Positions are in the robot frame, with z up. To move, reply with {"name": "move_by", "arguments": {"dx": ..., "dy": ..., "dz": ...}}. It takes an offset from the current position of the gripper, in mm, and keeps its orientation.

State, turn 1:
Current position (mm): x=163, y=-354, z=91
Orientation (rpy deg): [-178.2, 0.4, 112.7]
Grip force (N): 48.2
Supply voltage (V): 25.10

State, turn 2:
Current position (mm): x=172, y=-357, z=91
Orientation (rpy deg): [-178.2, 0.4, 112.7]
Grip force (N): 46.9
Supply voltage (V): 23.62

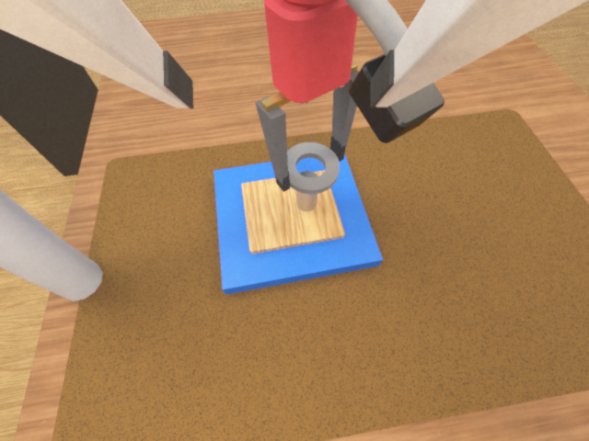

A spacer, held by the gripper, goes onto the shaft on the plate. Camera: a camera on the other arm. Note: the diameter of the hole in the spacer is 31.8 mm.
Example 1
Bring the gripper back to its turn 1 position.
{"name": "move_by", "arguments": {"dx": -9, "dy": 3, "dz": 0}}
